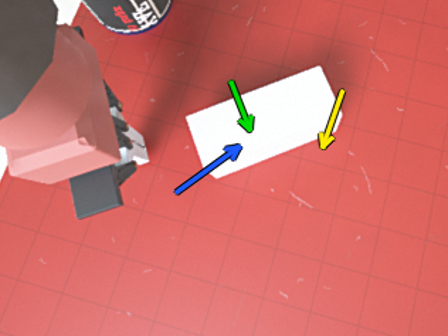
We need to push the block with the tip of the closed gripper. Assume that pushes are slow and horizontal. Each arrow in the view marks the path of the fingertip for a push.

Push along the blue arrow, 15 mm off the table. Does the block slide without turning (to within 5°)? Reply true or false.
true
